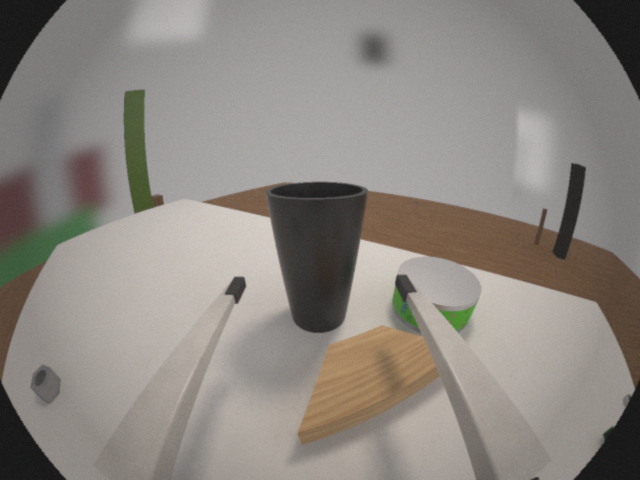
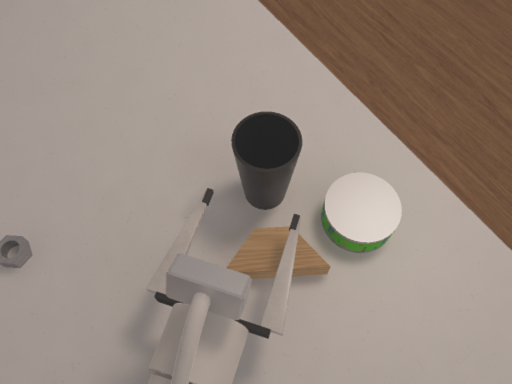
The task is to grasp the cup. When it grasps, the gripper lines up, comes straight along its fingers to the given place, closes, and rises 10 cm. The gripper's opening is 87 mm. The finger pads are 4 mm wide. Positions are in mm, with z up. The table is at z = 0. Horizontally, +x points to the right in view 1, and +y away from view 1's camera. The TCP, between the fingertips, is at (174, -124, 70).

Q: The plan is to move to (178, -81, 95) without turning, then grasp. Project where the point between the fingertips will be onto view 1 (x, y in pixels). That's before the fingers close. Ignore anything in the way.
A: (325, 216)

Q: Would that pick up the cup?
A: Yes.

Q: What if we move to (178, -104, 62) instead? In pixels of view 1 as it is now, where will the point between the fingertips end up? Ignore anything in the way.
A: (326, 274)

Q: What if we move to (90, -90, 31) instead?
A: (221, 295)
